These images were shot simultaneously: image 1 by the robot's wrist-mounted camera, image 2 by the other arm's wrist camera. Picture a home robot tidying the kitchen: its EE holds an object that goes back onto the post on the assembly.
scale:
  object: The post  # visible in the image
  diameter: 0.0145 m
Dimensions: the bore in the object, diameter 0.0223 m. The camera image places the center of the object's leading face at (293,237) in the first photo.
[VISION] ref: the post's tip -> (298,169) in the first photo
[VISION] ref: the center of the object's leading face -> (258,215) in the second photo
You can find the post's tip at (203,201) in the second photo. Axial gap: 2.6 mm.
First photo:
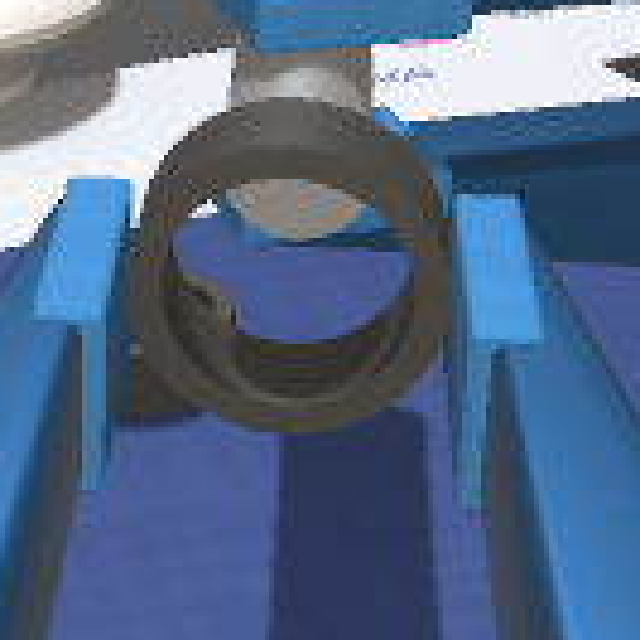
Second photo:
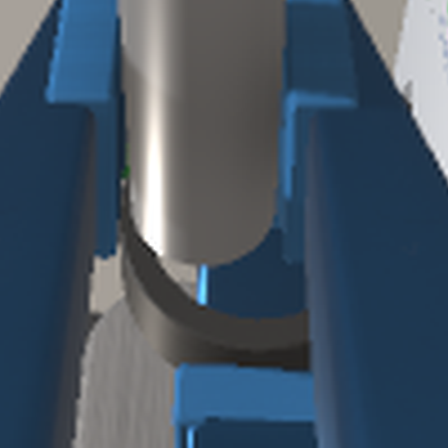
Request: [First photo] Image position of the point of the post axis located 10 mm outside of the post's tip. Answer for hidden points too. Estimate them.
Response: (296,223)
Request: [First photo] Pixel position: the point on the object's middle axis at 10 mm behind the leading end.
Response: (287,294)
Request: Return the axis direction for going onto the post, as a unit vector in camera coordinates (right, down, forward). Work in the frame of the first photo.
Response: [0.04, -0.35, 0.93]
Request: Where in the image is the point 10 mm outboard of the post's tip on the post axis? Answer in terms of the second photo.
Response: (203,253)
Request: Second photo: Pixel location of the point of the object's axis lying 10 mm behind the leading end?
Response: (256,264)
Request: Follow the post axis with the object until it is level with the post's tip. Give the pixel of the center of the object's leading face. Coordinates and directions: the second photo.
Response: (259,201)
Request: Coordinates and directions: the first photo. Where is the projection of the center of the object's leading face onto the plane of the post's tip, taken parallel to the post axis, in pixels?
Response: (293,223)
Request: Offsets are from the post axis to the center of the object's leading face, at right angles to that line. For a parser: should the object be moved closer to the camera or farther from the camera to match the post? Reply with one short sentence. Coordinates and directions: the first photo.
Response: It should be moved closer to the camera.
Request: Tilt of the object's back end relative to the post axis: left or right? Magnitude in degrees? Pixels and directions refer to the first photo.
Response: Left, 2 degrees
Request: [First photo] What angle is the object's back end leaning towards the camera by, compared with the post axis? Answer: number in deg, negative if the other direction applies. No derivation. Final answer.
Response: 0
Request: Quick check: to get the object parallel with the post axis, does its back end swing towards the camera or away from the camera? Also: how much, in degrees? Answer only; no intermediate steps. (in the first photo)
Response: 0 degrees
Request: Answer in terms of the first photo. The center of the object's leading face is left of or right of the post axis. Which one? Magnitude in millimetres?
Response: Left, 0.2 mm
